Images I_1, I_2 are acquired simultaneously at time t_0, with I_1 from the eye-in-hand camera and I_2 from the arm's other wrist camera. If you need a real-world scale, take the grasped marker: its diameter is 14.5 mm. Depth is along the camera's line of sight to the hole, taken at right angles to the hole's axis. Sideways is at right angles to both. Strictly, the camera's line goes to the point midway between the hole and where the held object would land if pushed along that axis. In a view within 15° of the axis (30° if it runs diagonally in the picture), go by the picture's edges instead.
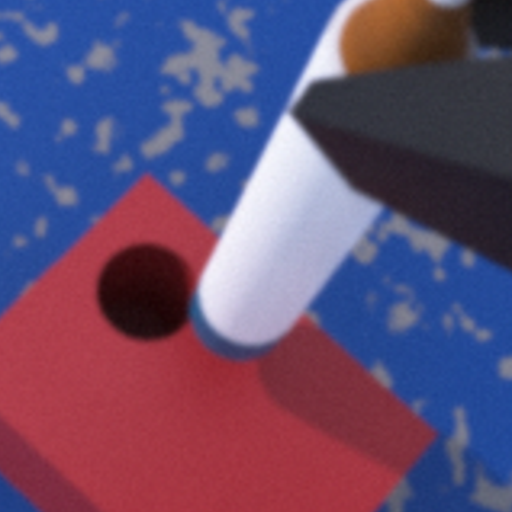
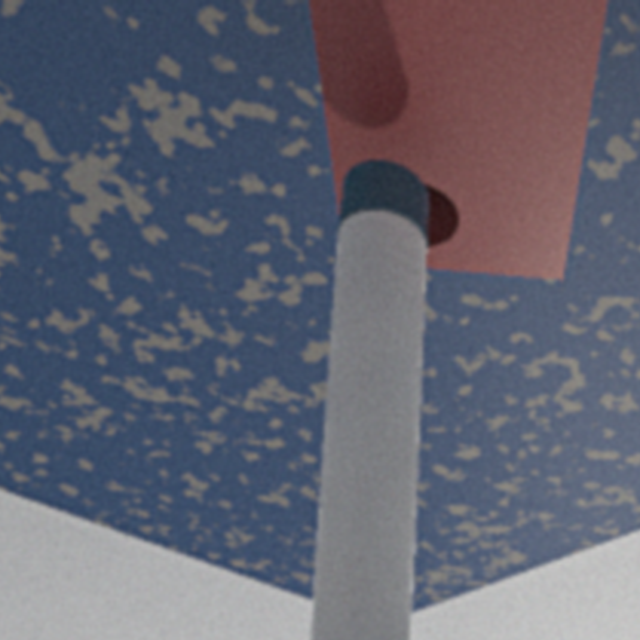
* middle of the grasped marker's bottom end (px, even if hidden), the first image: [237, 315]
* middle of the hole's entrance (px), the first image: [147, 291]
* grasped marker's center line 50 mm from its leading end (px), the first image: [307, 205]
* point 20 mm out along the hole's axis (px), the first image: [163, 252]
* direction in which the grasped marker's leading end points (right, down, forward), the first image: [-0.18, 0.38, 0.91]
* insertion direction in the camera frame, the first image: [-0.18, 0.38, 0.91]
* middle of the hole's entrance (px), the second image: [417, 216]
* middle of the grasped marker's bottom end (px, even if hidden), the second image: [385, 189]
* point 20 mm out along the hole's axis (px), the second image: [413, 308]
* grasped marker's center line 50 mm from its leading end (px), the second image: [371, 452]
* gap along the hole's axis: 7.2 mm
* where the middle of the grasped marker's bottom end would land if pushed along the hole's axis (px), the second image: [387, 155]
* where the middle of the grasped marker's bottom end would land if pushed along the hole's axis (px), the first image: [230, 327]
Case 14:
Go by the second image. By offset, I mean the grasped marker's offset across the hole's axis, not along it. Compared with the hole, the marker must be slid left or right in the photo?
Right
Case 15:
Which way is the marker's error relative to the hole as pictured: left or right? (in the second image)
Left
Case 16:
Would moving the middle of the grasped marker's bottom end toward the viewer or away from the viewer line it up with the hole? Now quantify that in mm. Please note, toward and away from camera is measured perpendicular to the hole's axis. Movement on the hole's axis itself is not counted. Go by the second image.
away, 12.5 mm
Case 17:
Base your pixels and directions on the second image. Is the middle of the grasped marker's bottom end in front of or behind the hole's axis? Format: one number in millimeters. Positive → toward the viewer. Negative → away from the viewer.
12.5
